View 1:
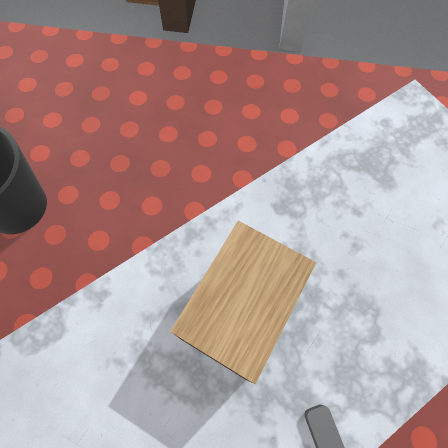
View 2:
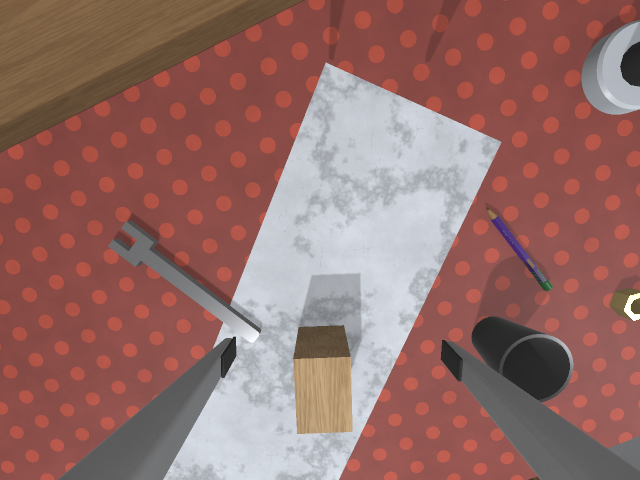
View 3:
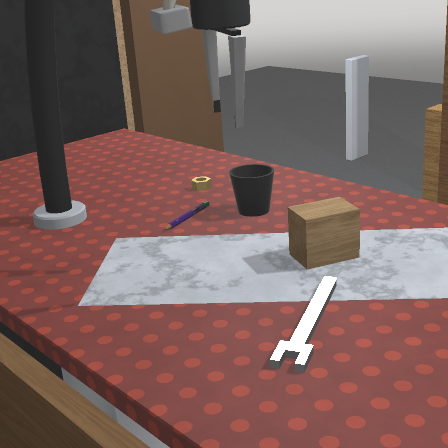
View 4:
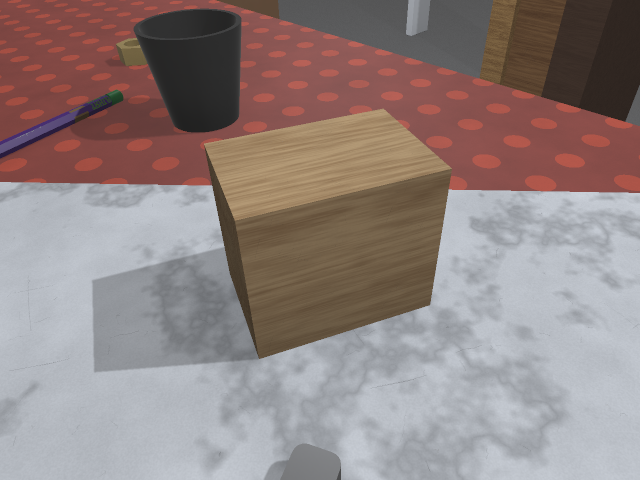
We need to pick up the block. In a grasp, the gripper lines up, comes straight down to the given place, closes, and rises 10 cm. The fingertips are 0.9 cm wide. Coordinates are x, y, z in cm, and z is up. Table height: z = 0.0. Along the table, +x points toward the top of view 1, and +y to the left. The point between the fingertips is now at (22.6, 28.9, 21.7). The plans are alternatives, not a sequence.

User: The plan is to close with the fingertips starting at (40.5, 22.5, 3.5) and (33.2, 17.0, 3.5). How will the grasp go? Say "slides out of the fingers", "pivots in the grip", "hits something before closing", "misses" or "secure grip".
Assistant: slides out of the fingers

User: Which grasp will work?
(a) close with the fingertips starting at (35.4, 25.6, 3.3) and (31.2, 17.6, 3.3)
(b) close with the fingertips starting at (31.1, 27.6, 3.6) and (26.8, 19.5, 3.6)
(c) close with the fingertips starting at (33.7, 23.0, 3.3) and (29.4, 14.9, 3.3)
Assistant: (a)

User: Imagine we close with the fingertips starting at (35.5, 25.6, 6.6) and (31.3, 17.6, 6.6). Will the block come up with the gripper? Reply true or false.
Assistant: true

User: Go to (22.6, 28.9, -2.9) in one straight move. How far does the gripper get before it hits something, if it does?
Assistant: About 21.7 cm

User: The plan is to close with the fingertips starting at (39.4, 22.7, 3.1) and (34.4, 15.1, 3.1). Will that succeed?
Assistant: No

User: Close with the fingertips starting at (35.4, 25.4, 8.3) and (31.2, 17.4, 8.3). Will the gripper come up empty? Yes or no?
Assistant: Yes
